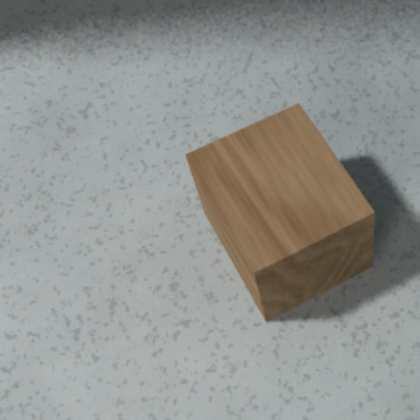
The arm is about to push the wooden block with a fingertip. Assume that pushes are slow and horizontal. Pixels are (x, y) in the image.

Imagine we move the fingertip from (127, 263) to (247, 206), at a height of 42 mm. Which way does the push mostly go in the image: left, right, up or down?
right

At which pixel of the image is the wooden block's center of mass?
(282, 212)

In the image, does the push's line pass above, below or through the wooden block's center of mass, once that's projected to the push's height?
Through it

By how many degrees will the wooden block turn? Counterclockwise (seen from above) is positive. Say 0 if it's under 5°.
0
